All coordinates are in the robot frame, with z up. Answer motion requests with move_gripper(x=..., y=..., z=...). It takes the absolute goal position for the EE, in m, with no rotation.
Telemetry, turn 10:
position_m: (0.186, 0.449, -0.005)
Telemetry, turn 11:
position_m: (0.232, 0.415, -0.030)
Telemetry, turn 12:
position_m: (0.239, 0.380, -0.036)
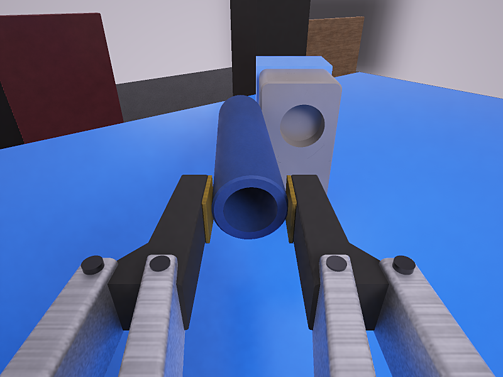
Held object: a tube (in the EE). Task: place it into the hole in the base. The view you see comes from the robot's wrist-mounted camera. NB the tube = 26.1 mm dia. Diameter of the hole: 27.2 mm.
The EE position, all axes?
(0.239, 0.380, -0.036)
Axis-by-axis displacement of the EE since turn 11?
(0.007, -0.035, -0.006)
